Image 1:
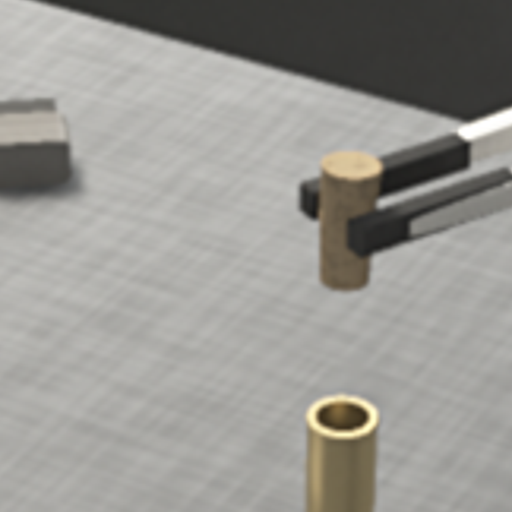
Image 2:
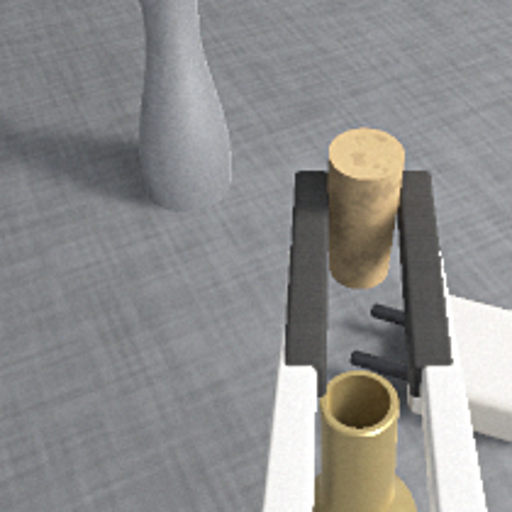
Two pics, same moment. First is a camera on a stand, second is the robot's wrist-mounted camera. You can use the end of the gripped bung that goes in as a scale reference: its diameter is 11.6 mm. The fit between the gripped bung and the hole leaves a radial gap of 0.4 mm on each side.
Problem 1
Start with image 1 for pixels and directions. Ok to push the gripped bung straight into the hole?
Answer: No. Tilt the gripped bung's top 3.9° toward the camera, pivoting on its lower end. Shift the gripped bung 1 mm right and 1 mm away from the camera. Then guide it straight in.
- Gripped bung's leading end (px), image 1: (344, 279)
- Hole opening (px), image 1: (342, 416)
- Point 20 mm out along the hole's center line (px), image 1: (345, 339)
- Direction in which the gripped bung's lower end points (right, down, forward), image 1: [-0.08, 0.87, 0.48]
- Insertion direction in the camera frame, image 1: [-0.06, 0.84, 0.54]
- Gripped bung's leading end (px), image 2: (358, 266)
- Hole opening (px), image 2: (359, 401)
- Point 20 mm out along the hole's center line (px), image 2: (360, 330)
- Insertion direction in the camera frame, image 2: [0.00, 0.84, 0.54]
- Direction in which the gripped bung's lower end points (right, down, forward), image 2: [-0.04, 0.81, 0.59]
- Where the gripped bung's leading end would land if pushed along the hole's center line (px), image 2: (356, 396)
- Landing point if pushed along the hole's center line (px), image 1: (339, 419)
